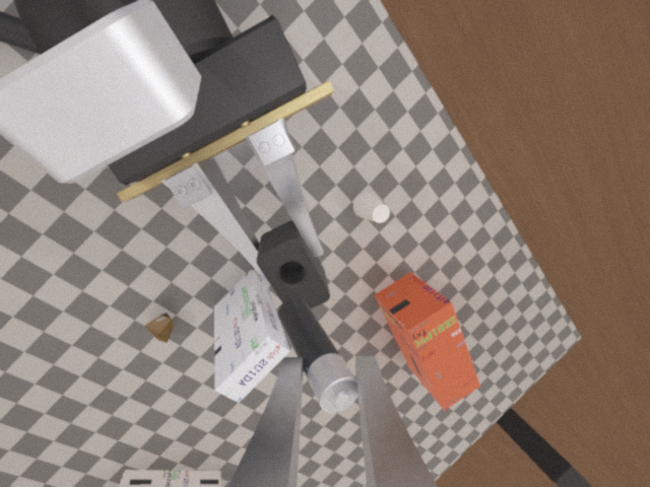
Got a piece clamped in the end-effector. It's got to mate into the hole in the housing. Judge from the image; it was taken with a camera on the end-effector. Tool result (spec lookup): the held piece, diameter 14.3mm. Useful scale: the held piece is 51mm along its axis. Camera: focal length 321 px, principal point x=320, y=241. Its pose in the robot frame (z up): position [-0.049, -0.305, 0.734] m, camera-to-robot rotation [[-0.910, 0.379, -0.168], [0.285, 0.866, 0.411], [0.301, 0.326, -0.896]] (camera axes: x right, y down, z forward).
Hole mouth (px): x=292, y=274
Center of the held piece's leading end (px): x=292, y=311
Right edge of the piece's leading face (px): x=307, y=307
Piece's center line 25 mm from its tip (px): x=312, y=346
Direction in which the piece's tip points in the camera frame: [-0.38, -0.37, 0.85]
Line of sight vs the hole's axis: 29°
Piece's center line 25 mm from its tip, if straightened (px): x=293, y=350
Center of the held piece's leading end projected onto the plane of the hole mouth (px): x=291, y=270

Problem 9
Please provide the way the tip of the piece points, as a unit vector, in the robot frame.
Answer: [0.07, -0.08, -0.99]

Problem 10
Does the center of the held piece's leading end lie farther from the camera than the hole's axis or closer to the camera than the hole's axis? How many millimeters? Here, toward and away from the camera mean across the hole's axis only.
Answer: 2.4 mm closer

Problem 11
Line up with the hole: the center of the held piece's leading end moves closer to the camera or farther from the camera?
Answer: Farther

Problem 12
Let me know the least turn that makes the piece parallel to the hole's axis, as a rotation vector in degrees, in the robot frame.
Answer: [4, 16, -1]

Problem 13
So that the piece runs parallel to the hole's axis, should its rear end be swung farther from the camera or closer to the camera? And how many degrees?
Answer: 1° farther

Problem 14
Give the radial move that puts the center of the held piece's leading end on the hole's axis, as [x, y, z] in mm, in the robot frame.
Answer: [0.6, 2.3, -0.1]
